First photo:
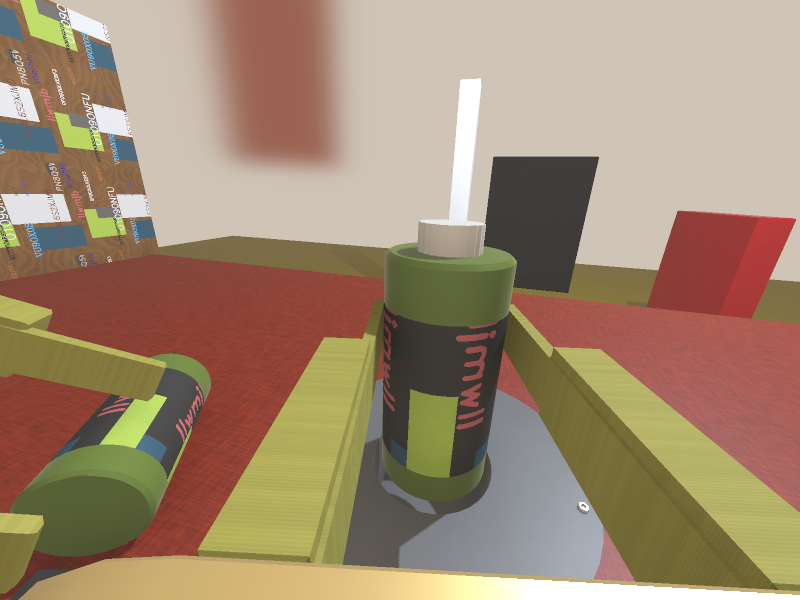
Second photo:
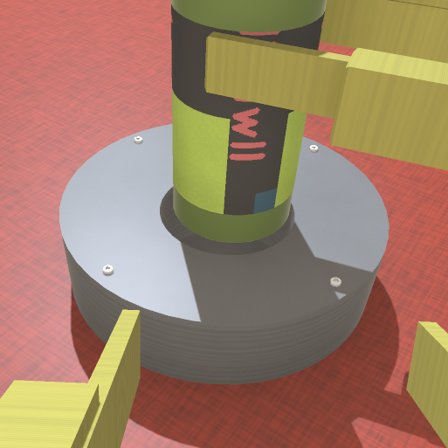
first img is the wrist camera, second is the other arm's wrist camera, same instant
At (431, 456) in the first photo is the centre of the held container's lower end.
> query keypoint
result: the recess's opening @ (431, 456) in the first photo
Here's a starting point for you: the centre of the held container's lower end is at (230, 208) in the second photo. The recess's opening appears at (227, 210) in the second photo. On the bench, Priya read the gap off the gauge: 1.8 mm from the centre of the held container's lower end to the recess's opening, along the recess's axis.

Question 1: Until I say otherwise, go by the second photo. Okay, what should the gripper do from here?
It's lined up and straight, so guide it straight in.
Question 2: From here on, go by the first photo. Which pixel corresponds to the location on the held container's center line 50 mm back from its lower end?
(438, 378)
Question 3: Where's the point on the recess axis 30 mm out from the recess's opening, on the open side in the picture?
(435, 412)
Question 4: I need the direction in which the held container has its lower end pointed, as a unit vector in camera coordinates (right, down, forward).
[-0.03, 0.94, 0.33]
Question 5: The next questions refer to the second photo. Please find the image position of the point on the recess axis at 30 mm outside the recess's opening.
(231, 155)
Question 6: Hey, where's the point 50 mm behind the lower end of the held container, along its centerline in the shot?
(238, 109)
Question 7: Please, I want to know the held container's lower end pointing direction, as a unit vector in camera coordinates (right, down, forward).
[-0.02, 0.68, 0.74]
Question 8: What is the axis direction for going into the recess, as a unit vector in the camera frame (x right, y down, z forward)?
[-0.02, 0.68, 0.74]
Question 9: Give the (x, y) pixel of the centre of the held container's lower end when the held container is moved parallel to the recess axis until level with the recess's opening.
(230, 211)
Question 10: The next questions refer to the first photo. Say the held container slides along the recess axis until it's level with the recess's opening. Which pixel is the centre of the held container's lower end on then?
(431, 459)
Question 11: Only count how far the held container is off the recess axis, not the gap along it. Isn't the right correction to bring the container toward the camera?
No
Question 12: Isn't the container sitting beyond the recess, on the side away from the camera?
No
